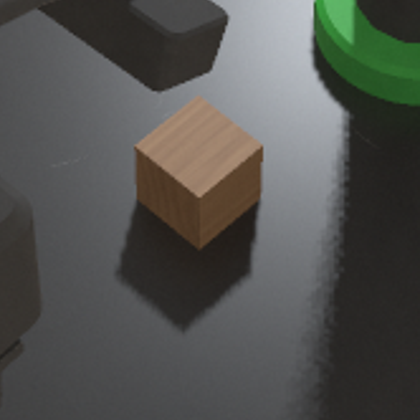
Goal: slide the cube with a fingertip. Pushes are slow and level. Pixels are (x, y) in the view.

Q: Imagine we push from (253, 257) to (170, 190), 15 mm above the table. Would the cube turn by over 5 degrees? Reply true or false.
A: true
